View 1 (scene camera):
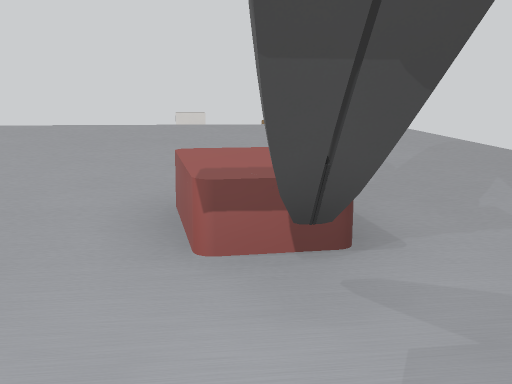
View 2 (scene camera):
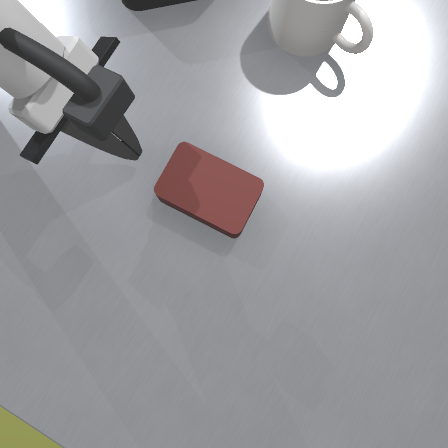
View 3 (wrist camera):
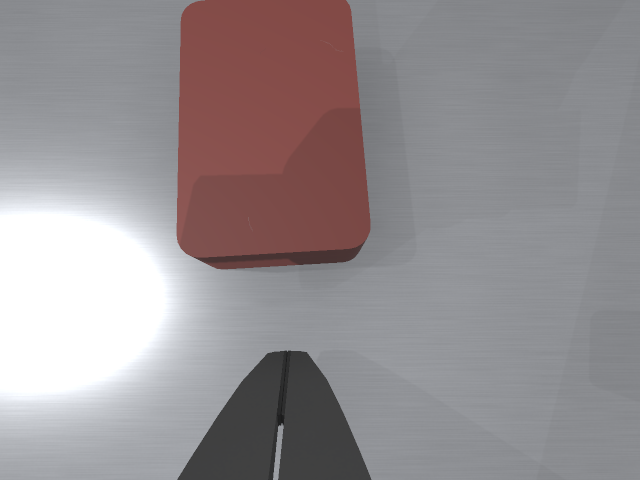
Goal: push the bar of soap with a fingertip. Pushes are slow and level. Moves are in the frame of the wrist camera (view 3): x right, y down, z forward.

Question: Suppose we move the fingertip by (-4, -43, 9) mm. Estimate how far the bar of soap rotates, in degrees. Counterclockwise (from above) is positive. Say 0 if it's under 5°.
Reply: 0

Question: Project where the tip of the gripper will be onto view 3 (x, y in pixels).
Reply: (278, 217)

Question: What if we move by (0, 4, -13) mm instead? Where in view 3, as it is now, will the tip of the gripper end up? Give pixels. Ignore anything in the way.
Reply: (282, 385)

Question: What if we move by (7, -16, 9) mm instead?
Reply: (311, 299)
